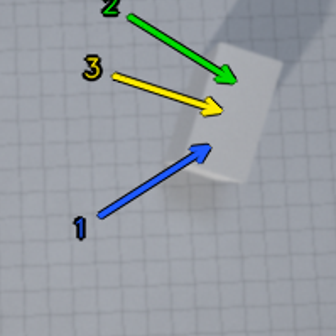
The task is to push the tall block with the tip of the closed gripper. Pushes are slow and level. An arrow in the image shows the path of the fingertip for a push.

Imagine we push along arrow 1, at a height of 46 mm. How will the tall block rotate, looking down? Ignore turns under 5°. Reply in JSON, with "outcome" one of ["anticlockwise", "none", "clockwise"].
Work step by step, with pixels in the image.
The push goes from (100, 215) to (207, 147).
In the image, it goes mostly right.
The center of mass is at (217, 117). Projected to the push's height, it's at (222, 115).
The push's line passes below the center of mass.
Pushing right, below the center of mass, turns it counterclockwise.
Answer: {"outcome": "anticlockwise"}
